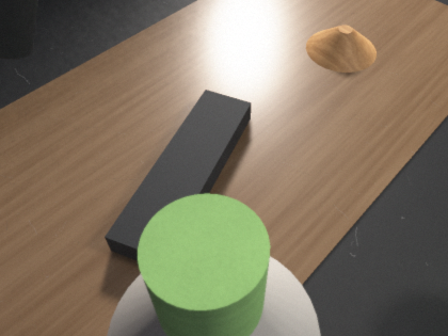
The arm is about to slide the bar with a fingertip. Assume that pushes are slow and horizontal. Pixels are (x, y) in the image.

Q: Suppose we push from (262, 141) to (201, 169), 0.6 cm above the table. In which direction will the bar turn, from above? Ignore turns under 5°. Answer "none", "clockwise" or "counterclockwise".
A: counterclockwise
